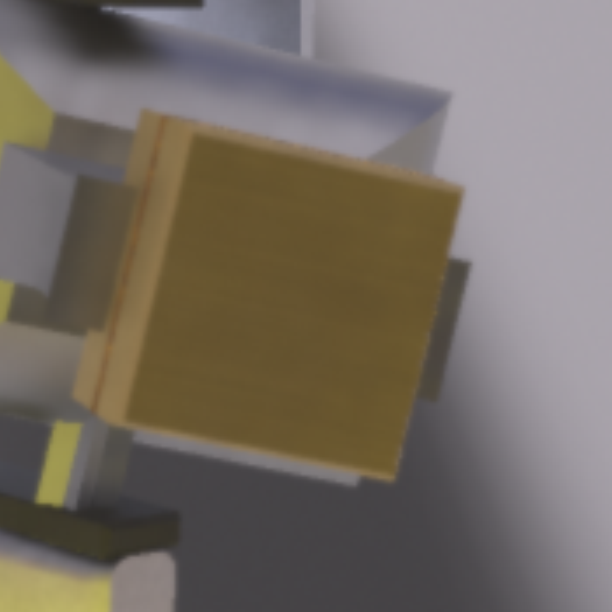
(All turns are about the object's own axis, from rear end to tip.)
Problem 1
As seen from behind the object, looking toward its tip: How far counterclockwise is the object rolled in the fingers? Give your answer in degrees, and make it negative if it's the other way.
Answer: 11
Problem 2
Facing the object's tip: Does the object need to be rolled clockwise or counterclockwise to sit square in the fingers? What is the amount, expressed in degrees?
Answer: 11 deg counterclockwise
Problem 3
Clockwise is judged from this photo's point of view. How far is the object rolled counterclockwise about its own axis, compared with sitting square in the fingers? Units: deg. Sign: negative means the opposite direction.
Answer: -11
